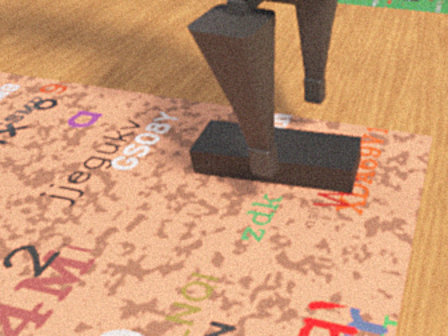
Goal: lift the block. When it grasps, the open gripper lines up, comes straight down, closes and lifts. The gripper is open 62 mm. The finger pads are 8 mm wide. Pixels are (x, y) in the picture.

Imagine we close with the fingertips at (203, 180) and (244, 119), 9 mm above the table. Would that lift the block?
Yes
